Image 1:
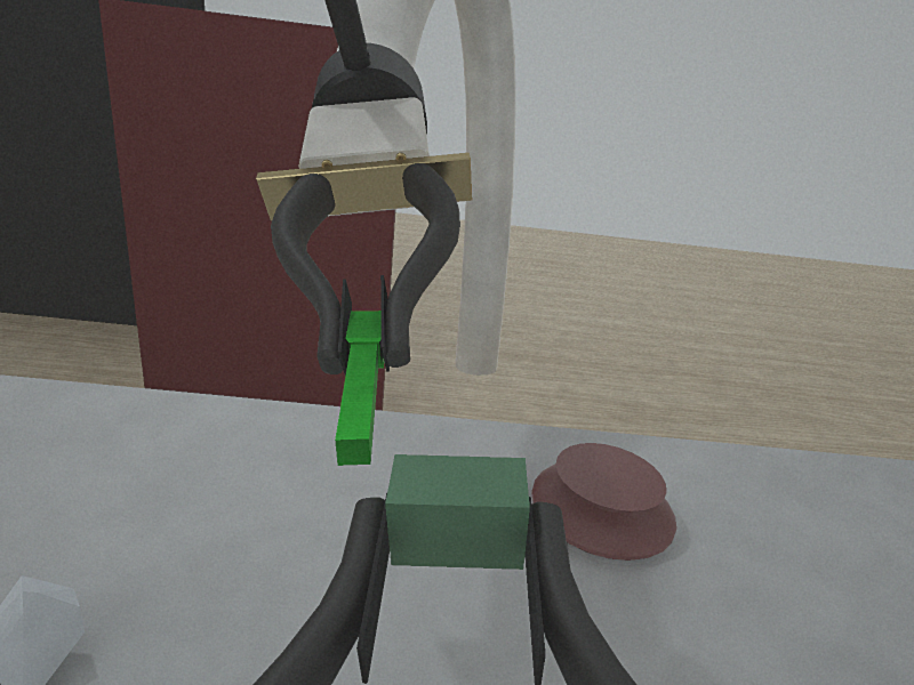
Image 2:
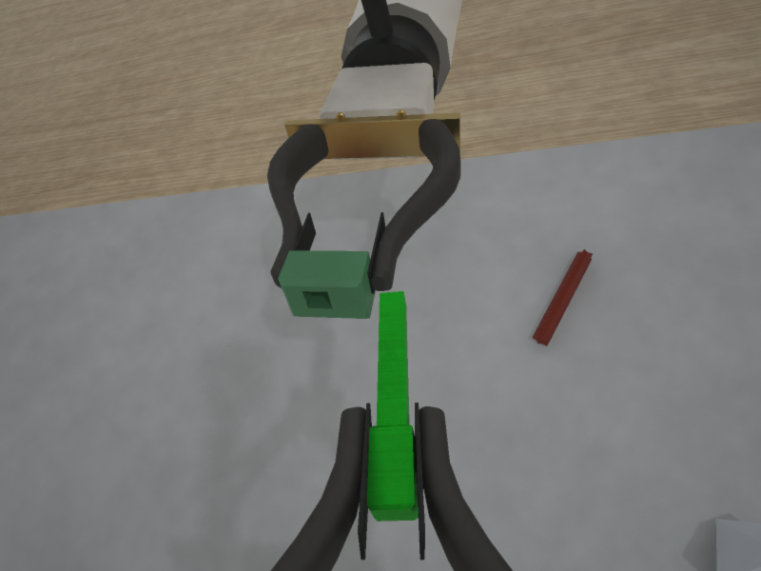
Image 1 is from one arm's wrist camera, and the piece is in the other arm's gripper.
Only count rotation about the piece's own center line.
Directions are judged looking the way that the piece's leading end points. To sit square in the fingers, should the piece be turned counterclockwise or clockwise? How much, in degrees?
6° clockwise
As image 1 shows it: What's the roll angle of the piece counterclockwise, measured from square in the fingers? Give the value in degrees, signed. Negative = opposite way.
-6
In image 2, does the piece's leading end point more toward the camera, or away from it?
away
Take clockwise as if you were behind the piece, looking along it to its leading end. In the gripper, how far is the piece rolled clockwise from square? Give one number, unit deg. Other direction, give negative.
-6
